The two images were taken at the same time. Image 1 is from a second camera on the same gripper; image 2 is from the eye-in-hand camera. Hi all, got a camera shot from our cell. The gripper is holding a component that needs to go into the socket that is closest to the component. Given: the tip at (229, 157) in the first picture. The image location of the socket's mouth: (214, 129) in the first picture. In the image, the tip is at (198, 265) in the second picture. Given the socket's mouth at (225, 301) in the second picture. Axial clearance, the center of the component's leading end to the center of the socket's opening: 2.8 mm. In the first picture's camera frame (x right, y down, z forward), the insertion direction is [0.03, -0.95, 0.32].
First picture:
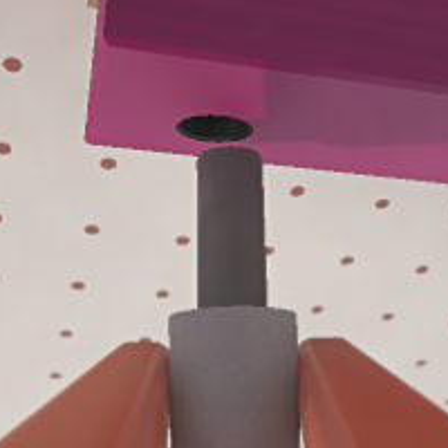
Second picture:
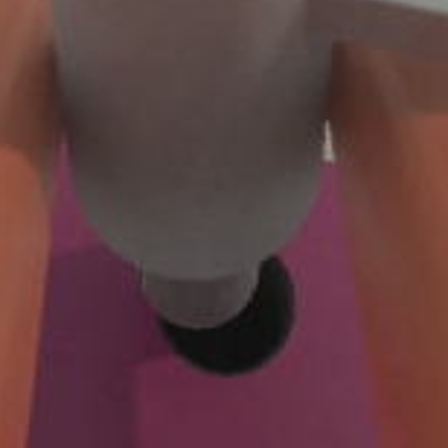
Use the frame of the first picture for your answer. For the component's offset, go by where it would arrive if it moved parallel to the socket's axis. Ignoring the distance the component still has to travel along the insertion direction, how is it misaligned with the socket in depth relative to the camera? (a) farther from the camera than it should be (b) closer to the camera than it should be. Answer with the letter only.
a

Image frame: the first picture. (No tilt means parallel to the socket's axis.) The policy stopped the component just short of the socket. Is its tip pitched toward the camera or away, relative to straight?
Its tip is pitched away from the camera.

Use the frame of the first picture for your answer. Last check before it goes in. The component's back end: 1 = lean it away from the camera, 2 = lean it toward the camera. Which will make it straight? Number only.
1

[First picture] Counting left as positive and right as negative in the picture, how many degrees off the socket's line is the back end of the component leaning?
-3°

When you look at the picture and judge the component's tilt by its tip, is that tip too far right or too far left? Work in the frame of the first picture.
The tip is too far left.

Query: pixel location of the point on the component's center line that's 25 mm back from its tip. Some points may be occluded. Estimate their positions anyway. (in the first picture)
(234, 396)

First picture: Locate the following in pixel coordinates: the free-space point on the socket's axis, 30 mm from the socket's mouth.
(202, 419)

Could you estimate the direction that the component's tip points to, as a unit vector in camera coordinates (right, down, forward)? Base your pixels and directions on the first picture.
[-0.03, -0.94, 0.34]

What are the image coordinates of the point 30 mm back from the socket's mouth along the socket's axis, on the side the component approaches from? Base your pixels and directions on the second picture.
(262, 64)

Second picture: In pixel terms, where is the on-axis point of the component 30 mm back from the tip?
(193, 29)

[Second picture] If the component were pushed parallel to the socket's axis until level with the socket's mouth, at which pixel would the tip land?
(196, 283)

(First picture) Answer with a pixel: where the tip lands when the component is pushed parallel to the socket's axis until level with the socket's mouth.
(230, 133)

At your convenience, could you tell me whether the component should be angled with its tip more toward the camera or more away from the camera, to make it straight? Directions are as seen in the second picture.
Toward

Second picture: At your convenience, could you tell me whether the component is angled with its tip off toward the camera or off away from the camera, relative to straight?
Away

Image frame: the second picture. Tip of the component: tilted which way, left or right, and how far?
3° to the right

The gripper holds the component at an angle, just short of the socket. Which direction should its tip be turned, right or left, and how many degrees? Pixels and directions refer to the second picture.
Left, 3 degrees
